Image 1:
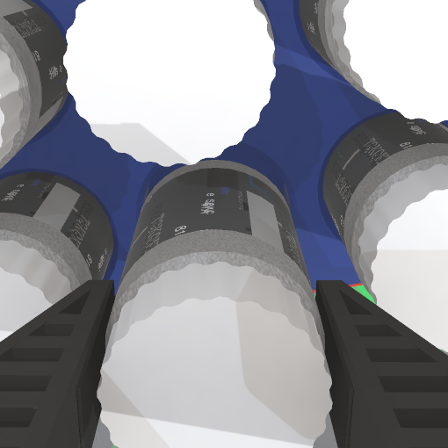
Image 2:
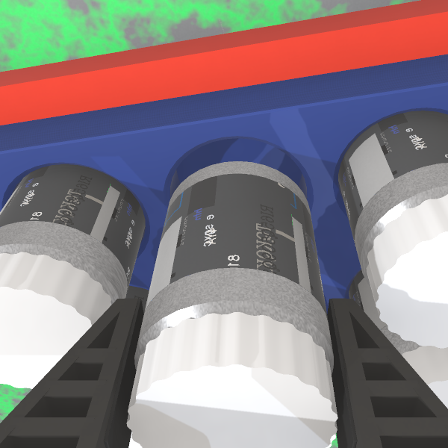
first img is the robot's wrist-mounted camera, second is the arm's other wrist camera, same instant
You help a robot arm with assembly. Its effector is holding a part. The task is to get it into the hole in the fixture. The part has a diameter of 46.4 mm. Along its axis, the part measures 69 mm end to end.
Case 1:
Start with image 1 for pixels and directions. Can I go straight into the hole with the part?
Yes. It's lined up and straight, so push it straight in.
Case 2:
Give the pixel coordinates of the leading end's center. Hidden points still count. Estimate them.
(215, 229)
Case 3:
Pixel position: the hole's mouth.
(216, 215)
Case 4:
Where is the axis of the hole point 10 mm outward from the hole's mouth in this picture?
(216, 230)
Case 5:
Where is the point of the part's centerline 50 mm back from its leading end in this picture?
(215, 335)
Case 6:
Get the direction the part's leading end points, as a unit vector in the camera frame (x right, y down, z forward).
[0.00, -0.27, 0.96]
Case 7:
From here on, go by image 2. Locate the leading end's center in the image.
(239, 217)
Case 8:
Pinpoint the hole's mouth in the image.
(238, 200)
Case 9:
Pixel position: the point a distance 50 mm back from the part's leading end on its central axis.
(234, 349)
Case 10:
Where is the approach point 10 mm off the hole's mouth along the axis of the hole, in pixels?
(237, 219)
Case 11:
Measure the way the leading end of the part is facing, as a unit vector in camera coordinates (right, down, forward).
[0.00, -0.55, 0.83]
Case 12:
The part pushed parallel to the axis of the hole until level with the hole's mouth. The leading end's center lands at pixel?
(239, 200)
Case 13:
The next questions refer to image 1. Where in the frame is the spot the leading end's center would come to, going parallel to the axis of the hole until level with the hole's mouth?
(215, 216)
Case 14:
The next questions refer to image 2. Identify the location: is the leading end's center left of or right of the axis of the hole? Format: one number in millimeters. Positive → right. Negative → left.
0.4
